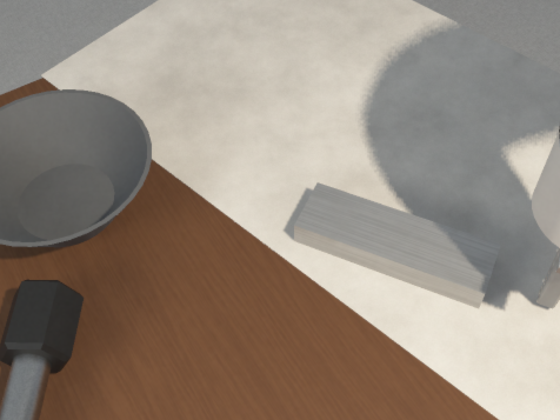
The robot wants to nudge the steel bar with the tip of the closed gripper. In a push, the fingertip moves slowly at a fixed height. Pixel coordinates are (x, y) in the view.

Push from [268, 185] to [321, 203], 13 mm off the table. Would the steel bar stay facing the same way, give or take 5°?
Yes.
